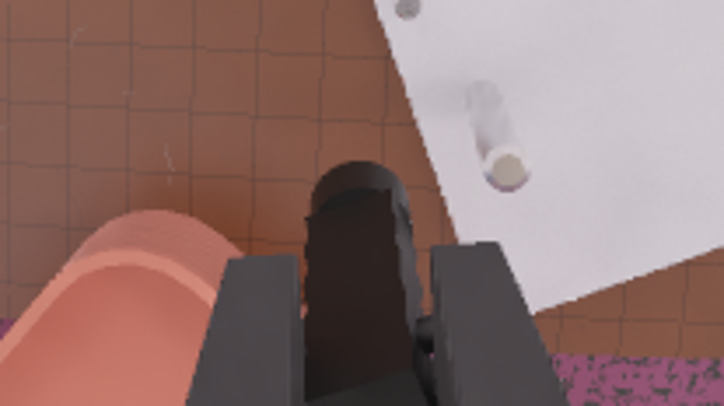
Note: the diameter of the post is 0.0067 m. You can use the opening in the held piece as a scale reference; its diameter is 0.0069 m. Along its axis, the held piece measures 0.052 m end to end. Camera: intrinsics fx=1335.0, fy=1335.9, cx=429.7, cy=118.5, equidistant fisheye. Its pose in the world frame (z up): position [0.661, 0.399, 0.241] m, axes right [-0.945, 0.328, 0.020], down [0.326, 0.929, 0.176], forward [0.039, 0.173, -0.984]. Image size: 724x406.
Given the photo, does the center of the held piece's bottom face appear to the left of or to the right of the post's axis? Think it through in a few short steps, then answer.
Leading end at (359, 206), post at (508, 170)
Gap along the axis ≈ 15.2 mm
Pushed straight on, it lands at (362, 179)
Its miss has a component of 145.3 px to the left
Scale that way ≈ 7.42 px/mm
Offset = 145.3 / 7.42 = 19.6 mm
Answer: left

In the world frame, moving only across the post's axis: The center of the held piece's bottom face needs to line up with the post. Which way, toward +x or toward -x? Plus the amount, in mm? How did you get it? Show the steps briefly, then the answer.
Move to the right ≈ 19.6 mm, along [-0.94, 0.33, 0.00]
Move toward the bottom of the picture ≈ -1.1 mm, along [0.33, 0.94, 0.00]
x: 19.6 × -0.94 + -1.1 × 0.33 = -18.8 mm
Answer: -x, 18.8 mm

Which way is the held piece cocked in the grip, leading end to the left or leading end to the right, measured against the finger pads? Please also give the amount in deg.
0°

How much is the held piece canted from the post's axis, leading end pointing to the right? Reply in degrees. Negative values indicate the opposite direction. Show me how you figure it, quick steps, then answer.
Leading end at (359, 206)
30 mm back along its center line: (366, 315)
If it were straight, that would be at (350, 276)
The difference has a component of 16.1 px to the right
At about 9.76 px/mm, that's 16.1 / 9.76 = 1.6 mm
Its tail end leans asin(1.6 / 30) = 3° that way, so its leading end points to the left
Answer: -3

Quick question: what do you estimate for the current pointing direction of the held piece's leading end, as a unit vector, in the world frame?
[0.01, -0.15, -0.99]

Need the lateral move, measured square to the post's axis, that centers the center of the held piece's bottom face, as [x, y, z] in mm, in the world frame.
[-18.9, 5.4, 0.0]

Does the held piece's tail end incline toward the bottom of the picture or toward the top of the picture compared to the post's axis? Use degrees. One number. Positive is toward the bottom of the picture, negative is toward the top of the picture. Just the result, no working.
+8

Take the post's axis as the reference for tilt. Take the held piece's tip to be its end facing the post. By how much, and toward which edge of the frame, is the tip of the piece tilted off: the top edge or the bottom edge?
8° toward the top edge
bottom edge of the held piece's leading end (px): (359, 251)
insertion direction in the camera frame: [-0.02, -0.18, 0.98]
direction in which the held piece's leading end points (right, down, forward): [-0.08, -0.31, 0.95]
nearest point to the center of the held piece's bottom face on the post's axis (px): (517, 196)
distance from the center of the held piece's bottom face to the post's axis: 19.6 mm
